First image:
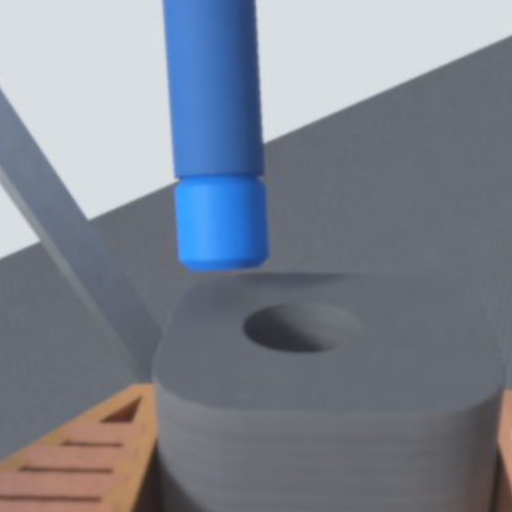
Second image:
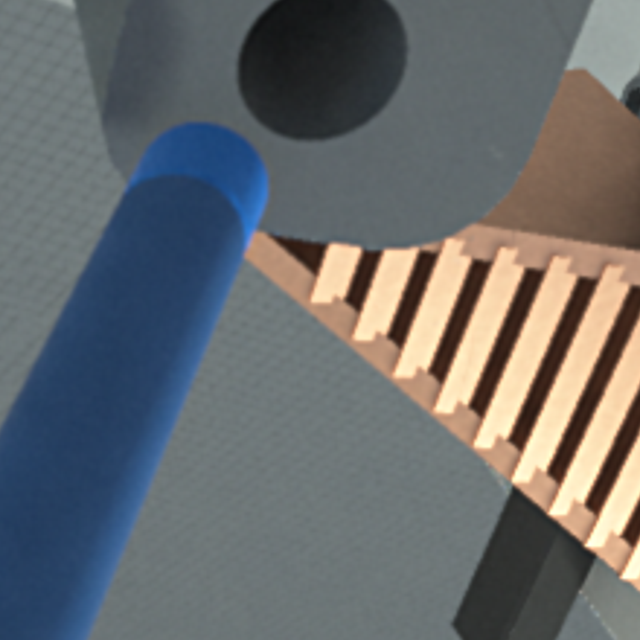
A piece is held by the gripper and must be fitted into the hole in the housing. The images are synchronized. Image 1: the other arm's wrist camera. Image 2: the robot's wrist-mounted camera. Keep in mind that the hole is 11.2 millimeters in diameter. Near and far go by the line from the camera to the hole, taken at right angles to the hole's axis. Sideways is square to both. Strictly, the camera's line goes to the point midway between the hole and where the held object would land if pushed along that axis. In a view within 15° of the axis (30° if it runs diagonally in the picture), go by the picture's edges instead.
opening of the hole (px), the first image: (302, 326)
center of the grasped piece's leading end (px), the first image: (225, 268)
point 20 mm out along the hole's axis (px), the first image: (303, 108)
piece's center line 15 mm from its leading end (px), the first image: (215, 110)
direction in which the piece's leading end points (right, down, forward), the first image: [0.04, 0.99, 0.15]
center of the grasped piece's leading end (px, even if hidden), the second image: (205, 177)
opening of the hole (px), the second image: (322, 62)
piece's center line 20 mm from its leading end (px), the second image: (137, 322)
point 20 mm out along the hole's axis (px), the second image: (382, 203)
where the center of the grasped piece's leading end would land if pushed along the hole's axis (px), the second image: (198, 155)
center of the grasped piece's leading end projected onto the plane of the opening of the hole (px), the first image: (226, 298)
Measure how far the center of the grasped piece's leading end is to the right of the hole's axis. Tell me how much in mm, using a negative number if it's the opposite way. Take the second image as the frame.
-9.5
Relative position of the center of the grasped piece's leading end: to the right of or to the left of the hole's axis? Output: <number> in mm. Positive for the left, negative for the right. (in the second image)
9.5
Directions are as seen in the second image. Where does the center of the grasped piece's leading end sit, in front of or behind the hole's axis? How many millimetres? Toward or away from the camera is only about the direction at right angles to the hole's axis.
2.9 mm behind
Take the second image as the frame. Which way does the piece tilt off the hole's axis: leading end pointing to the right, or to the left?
right
